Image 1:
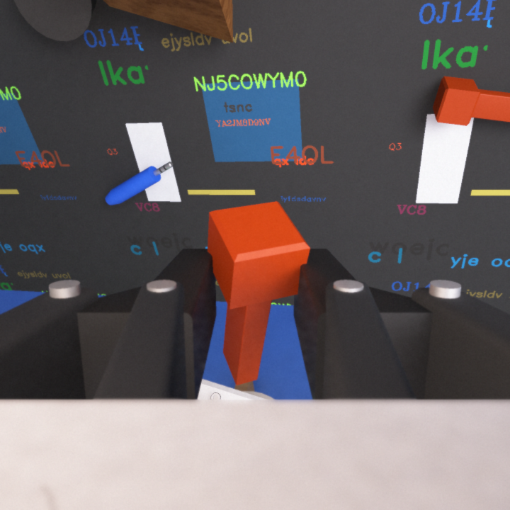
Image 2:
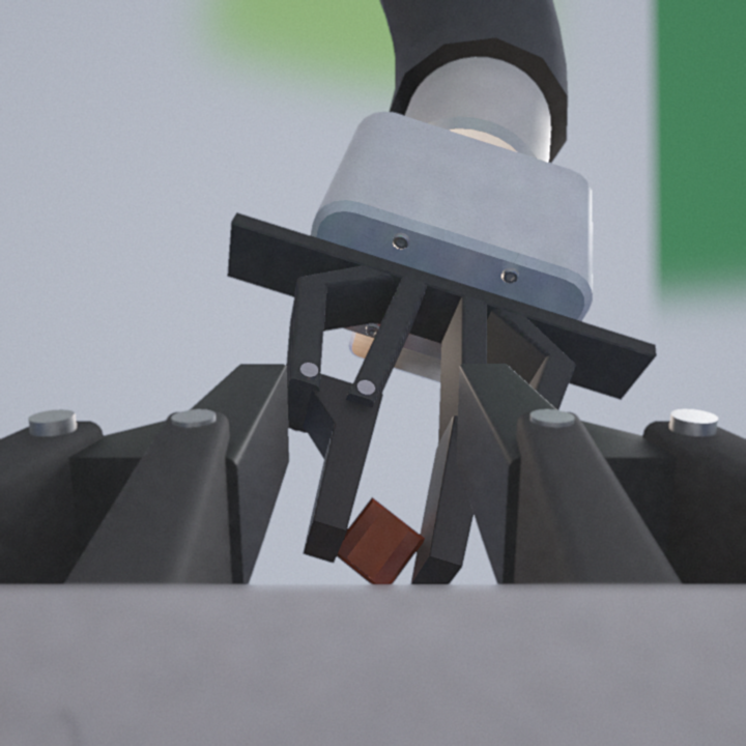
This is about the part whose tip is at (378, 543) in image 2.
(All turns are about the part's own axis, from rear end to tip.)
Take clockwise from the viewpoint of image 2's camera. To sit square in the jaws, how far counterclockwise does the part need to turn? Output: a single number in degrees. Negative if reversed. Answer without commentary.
21.2

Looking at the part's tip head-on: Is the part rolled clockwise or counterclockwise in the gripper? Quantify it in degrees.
clockwise, 21.2°

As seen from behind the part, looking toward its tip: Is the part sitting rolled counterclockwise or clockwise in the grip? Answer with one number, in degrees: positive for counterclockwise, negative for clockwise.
21.2

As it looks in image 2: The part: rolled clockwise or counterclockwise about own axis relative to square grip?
clockwise
